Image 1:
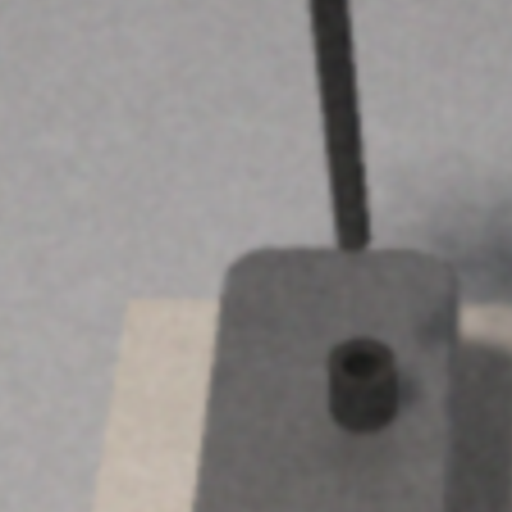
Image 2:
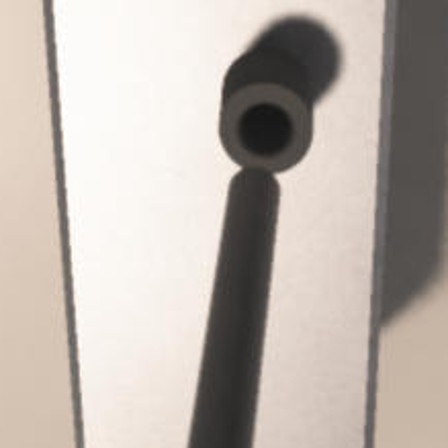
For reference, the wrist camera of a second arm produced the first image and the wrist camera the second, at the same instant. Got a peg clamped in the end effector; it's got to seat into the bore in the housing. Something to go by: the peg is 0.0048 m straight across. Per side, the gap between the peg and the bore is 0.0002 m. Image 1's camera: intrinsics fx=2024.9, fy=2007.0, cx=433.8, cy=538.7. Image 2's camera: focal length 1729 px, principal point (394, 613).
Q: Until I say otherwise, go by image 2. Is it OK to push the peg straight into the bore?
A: Not yet. Swing the peg's rear end 2.0° right and 2.4° to the near side, pivoting on its tip. Shift the peg 0.8 mm right and 3.0 mm to the far side. Then slide it straight in.
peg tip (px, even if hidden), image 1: (353, 241)
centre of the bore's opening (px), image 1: (361, 362)
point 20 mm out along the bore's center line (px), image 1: (357, 261)
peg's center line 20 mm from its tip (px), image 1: (342, 131)
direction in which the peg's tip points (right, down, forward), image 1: [0.04, 0.58, 0.82]
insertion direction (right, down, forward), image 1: [0.00, 0.61, 0.79]
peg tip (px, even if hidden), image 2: (254, 188)
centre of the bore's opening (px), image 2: (265, 130)
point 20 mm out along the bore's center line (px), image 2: (261, 216)
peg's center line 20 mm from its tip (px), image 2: (239, 301)
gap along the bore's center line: 20.6 mm
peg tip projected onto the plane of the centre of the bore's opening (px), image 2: (259, 101)
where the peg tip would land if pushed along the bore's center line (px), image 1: (358, 346)

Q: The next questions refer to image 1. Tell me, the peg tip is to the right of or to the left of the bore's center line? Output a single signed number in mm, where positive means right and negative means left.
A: -0.4

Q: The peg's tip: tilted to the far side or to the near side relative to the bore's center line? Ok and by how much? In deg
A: far side, 2.1°
